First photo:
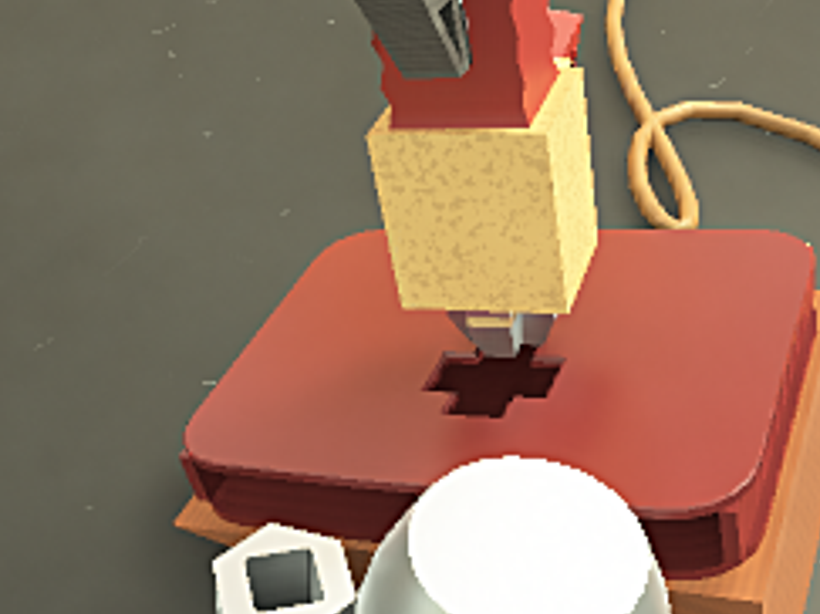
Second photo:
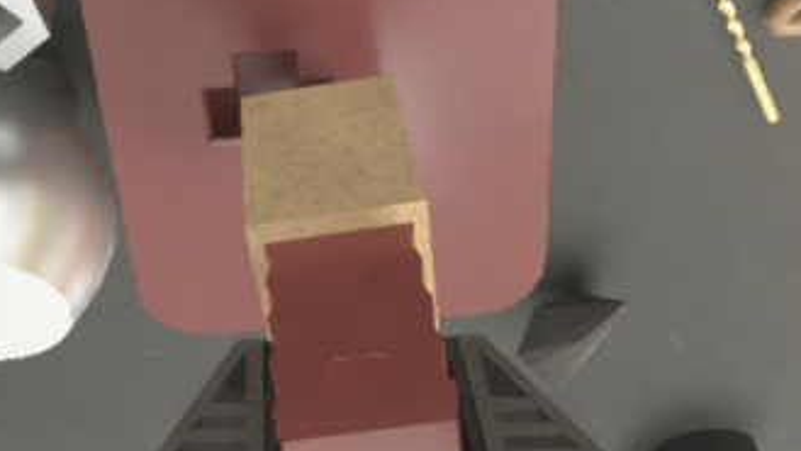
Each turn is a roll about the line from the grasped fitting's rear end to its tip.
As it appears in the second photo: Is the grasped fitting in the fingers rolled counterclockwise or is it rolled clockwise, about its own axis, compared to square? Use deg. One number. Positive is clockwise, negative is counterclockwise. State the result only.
-7.2
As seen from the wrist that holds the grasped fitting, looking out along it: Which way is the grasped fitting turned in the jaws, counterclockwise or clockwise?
counterclockwise
